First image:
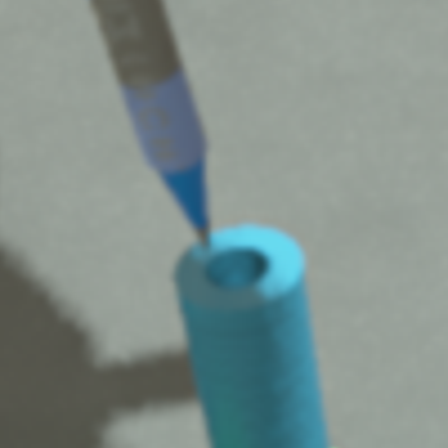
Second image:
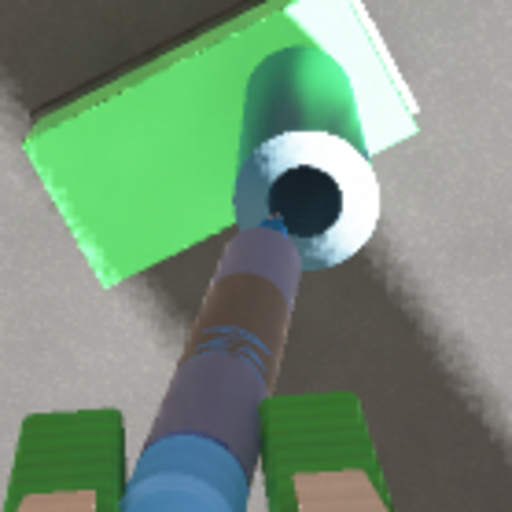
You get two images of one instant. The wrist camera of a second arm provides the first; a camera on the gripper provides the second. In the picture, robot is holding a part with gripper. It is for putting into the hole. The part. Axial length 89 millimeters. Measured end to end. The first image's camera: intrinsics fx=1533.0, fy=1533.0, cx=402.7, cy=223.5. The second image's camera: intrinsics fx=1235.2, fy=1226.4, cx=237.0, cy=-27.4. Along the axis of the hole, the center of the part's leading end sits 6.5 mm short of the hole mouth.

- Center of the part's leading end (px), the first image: (207, 245)
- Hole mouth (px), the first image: (237, 267)
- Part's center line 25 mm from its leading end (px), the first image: (171, 137)
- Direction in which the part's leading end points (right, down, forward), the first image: [0.17, 0.76, 0.62]
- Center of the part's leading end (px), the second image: (277, 215)
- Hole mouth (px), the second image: (305, 201)
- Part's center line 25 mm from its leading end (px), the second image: (258, 273)
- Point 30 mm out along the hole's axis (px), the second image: (309, 269)
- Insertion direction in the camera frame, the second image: [0.03, -0.14, 0.99]
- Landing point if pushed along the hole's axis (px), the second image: (277, 202)
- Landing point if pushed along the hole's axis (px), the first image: (213, 273)

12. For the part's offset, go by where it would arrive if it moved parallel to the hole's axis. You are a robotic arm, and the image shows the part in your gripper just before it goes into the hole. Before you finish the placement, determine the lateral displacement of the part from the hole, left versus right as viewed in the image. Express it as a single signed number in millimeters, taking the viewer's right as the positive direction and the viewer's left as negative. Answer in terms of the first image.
-4.7 mm

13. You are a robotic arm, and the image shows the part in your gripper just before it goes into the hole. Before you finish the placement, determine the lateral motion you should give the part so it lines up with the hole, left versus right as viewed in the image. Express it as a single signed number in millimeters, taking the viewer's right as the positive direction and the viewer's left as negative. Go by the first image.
+4.7 mm

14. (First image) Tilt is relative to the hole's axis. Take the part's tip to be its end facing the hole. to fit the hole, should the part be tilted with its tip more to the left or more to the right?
left

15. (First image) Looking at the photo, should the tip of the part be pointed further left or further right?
It should be pointed further left.
